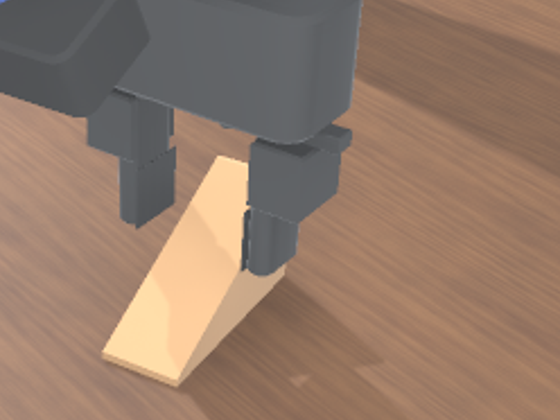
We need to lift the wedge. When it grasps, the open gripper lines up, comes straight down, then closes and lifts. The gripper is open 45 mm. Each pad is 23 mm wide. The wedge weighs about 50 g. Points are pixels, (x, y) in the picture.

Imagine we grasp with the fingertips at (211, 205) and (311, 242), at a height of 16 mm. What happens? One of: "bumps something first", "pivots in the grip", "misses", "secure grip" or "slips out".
secure grip
